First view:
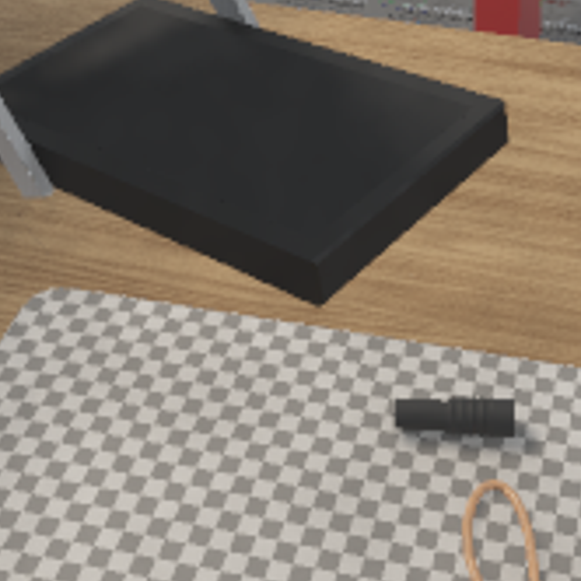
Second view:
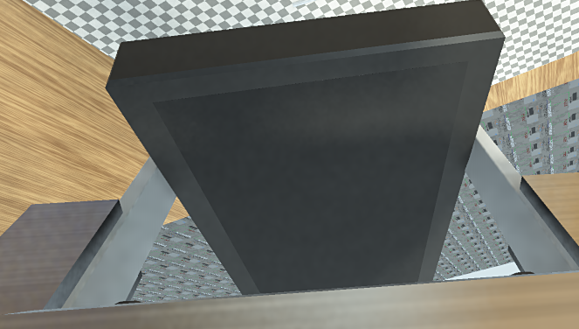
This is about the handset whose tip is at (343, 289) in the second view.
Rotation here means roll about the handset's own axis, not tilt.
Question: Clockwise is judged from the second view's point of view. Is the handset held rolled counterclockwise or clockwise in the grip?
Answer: Counterclockwise

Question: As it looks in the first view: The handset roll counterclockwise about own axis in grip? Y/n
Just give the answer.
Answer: No

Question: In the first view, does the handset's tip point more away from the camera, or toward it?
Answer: Toward

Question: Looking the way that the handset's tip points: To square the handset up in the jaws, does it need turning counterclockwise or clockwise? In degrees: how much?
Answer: 4.1° clockwise
